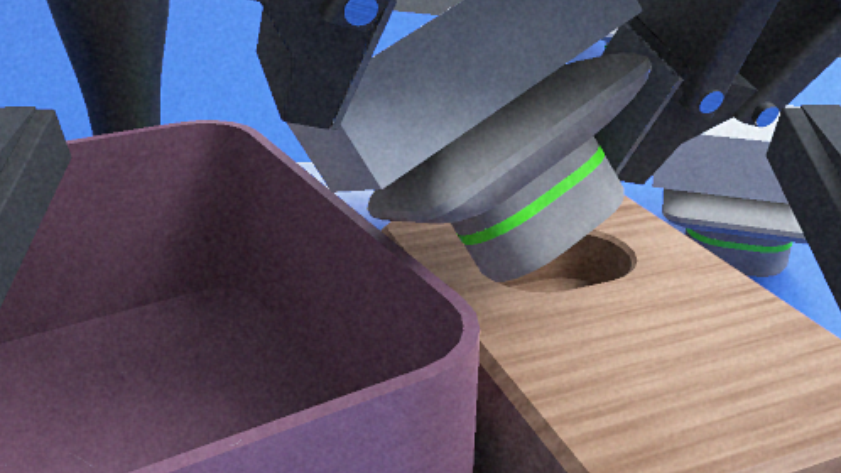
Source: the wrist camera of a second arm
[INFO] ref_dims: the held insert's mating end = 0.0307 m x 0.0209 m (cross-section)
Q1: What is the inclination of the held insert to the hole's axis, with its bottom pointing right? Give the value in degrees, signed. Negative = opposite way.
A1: +34
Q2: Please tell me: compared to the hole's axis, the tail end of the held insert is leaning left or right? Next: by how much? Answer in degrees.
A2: 34° left
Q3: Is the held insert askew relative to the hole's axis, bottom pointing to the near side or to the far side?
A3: near side
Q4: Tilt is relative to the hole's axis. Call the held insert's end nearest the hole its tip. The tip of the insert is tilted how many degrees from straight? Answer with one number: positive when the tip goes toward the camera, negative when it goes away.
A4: +6°
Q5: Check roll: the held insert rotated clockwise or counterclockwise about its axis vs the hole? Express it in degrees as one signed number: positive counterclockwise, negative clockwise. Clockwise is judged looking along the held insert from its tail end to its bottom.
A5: +3
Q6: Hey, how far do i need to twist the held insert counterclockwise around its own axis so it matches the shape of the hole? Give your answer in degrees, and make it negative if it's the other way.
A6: -3
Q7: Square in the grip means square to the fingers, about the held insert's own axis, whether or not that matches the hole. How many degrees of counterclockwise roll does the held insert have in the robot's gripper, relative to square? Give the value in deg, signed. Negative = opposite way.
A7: -17
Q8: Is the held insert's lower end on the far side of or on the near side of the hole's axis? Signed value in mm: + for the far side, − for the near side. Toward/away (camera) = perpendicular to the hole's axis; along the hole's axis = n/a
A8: -22.5
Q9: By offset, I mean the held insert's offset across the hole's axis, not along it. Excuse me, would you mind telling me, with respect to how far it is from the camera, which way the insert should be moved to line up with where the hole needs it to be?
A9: Farther from the camera
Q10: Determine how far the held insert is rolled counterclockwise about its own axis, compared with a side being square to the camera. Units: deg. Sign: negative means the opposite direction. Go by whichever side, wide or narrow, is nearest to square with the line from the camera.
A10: +22
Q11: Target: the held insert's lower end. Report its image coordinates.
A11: [556, 235]
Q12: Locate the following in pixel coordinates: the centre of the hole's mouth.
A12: [556, 257]
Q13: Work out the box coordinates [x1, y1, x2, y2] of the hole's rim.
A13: [480, 228, 631, 290]
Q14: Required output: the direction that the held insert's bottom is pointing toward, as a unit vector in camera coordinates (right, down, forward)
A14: [0.52, 0.84, 0.16]
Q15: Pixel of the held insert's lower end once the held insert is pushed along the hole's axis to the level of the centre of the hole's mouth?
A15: [549, 312]
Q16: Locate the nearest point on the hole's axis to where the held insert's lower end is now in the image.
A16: [562, 186]
